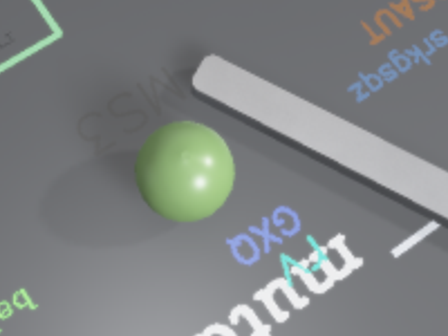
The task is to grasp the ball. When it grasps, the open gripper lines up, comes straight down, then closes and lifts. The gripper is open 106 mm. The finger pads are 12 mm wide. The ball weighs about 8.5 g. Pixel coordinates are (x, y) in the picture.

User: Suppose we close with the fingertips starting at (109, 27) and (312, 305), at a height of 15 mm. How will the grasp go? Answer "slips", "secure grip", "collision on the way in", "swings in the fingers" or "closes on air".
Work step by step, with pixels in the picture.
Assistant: Way in: clear.
The fingers overlap it by 15 mm from their tips.
Width at the pads: 28 mm
Once gripped, the pads press on it about 15° from head-on.
Weight: about 8.5 g
Center of mass: (184, 171), 8 mm horizontally from the middle of where it's gripped
The pads can hold that.
Answer: secure grip
